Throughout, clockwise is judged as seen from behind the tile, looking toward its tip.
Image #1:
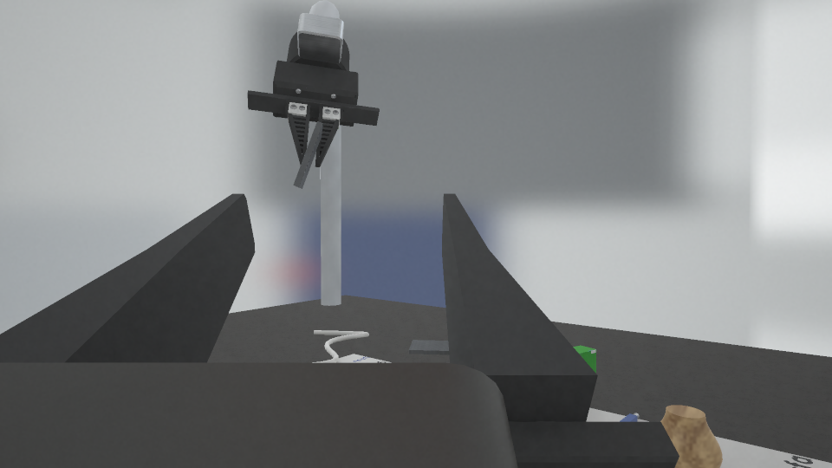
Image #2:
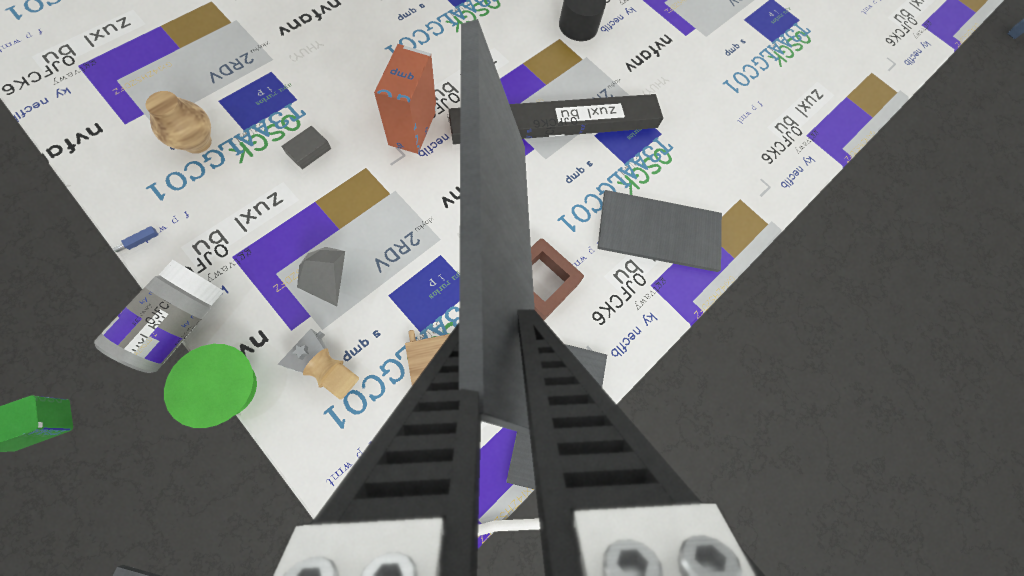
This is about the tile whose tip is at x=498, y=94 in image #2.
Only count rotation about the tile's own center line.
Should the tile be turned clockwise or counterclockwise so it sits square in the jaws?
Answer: clockwise
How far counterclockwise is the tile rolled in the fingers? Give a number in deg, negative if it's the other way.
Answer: 16
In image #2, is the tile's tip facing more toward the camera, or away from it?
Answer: away
